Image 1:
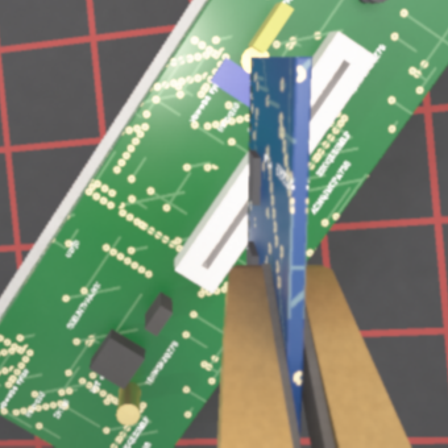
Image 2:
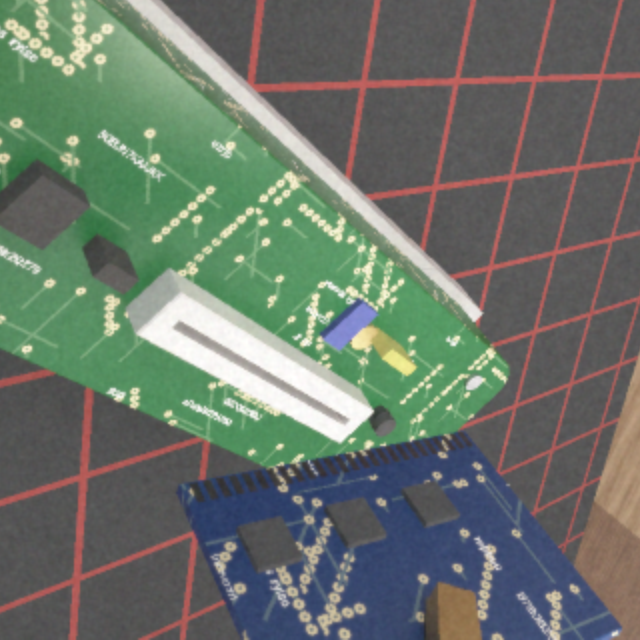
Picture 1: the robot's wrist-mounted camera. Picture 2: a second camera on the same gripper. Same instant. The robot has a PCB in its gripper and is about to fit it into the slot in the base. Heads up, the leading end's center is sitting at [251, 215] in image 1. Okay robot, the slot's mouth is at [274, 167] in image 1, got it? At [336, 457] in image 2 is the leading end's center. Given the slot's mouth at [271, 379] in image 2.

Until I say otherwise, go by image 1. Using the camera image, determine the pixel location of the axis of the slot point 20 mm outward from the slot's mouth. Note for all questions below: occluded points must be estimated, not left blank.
[295, 190]
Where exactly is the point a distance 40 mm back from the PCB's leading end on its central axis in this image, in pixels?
[293, 316]
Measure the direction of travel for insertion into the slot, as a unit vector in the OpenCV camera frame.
[0.00, -0.15, 0.99]
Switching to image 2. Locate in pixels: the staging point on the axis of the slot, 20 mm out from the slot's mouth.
[314, 459]
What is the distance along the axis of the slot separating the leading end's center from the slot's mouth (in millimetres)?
27.5 mm
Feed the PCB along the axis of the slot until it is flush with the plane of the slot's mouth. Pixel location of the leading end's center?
[273, 343]
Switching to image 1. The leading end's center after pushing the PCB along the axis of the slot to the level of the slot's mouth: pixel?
[231, 179]
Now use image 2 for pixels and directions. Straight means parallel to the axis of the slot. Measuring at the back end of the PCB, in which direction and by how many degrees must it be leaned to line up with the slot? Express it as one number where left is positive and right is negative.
+3°
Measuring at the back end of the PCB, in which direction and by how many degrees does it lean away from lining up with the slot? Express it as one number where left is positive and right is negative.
-3°
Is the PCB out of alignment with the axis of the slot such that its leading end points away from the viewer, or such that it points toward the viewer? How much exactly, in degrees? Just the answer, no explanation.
away, 1°
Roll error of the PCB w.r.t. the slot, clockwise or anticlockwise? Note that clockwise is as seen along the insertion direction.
anticlockwise
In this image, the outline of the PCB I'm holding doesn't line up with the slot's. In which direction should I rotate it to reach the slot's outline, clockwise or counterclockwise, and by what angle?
Clockwise, 33°.
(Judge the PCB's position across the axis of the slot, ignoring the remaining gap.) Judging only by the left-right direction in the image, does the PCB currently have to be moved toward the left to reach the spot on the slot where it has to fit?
Yes
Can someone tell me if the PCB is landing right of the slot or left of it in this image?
It's landing right of it.
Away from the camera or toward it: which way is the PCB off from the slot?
toward
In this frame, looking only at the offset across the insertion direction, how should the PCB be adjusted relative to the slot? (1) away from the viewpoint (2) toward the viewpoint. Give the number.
1
